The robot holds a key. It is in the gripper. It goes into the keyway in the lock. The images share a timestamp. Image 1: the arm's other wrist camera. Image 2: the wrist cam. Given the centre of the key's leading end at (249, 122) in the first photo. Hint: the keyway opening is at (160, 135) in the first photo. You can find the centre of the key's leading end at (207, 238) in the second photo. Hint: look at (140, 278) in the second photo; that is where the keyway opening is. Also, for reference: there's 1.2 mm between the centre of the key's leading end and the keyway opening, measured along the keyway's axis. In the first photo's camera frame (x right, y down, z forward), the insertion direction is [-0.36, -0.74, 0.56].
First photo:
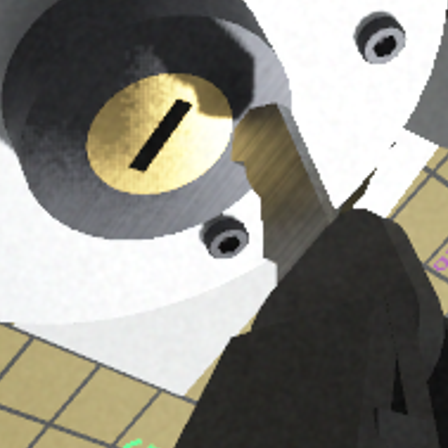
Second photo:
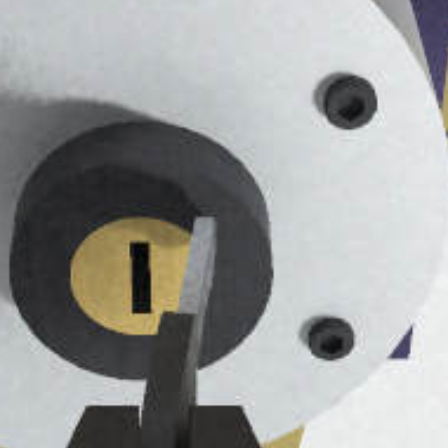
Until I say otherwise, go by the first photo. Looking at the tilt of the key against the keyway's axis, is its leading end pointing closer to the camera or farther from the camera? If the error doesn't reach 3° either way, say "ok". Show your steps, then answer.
Leading end at (249, 122)
20 mm back along its center line: (302, 250)
If it were straight, that would be at (321, 258)
The difference has a component of 14.6 px closer to the camera
At about 7.08 px/mm, that's 14.6 / 7.08 = 2.1 mm
Its tail end leans asin(2.1 / 20) = 6° that way, so its leading end points farther from the camera
Answer: farther
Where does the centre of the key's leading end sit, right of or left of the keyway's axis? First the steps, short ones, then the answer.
Leading end at (249, 122), keyway at (160, 135)
Gap along the axis ≈ 1.2 mm
Pushed straight in, it lands at (245, 114)
Its miss has a component of 85.3 px right
Scale that way ≈ 10.01 px/mm
Offset = 85.3 / 10.01 = 8.5 mm
Answer: right
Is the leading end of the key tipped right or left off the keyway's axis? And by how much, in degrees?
4° right
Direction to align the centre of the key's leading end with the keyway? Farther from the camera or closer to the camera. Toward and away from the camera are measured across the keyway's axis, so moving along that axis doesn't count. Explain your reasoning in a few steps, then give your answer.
The first photo: leading end at (249, 122), keyway at (160, 135)
The second photo: leading end at (207, 238), keyway at (140, 278)
Let g be the gap along the axis, d the offset away from the first photo's camera, and s the offset to the right in the first photo
s ≈ 8.5 mm
In the first photo it looks 2.4 mm out along the axis: 0.68 g + 0.73 d - 0.03 s = 2.4
In the second photo it looks 6.7 mm across the axis (right is positive): 0.85 d + 0.53 s = 6.7
Solving: g = 1.1 mm, d = 2.6 mm
Answer: closer
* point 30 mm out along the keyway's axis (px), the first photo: (262, 353)
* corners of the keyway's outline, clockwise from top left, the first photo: (177, 97), (193, 103), (144, 172), (127, 166)
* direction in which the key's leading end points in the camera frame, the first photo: [-0.28, -0.72, 0.64]
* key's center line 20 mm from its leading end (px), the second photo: (184, 359)
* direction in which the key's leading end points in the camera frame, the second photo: [0.14, -0.70, 0.70]
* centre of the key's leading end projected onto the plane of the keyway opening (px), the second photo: (206, 232)
